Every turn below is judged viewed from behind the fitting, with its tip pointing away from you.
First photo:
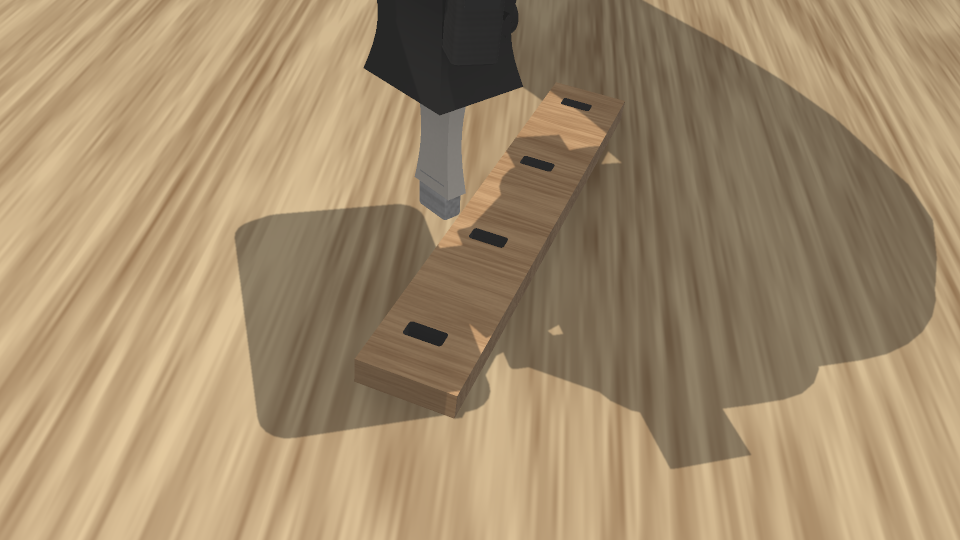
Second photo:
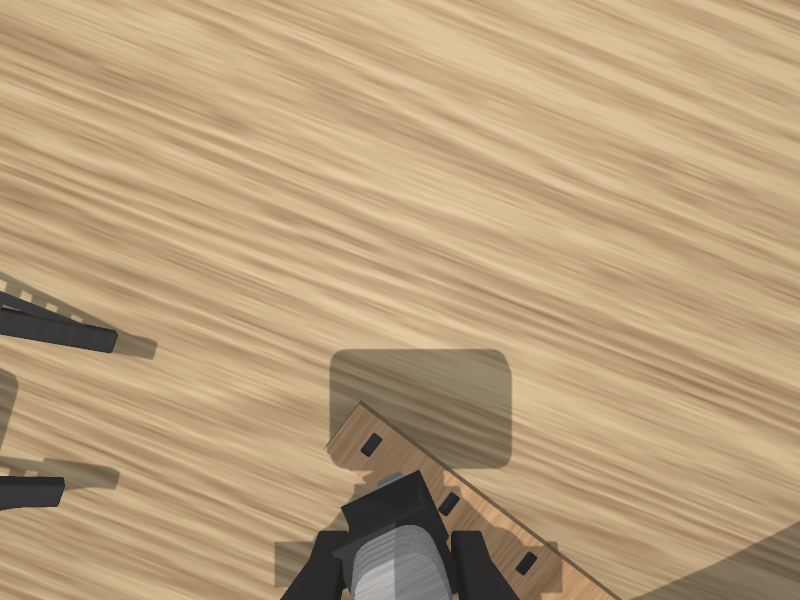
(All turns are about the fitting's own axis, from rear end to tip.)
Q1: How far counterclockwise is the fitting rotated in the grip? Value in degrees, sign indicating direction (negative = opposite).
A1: 24
